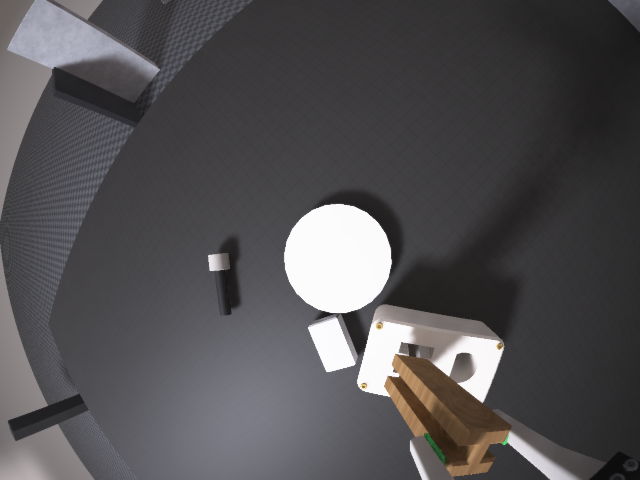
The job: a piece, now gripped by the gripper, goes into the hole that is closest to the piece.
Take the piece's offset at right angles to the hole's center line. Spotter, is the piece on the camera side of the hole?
No
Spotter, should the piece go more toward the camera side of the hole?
Yes
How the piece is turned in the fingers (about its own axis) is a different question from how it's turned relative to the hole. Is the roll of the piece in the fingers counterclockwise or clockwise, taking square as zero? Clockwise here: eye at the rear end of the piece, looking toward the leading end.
clockwise
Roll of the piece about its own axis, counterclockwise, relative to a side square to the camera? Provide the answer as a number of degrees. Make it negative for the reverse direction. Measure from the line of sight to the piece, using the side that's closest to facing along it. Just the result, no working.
+35
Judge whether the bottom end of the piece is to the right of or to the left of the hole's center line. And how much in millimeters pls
left, 6.3 mm
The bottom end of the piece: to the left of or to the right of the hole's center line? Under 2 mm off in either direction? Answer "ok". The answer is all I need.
left
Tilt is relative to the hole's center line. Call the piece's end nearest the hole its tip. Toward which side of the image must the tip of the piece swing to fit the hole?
Right
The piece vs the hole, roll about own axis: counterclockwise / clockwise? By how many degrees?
clockwise, 4°
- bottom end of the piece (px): (405, 372)
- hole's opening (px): (413, 360)
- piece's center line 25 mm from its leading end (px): (419, 388)
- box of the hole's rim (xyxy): [393, 341, 433, 378]
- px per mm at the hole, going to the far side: 1.3
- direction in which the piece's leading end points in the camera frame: [-0.04, 0.07, 1.00]
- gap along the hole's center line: 12.8 mm
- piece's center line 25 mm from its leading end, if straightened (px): (406, 391)
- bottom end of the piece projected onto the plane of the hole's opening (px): (404, 363)
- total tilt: 18°
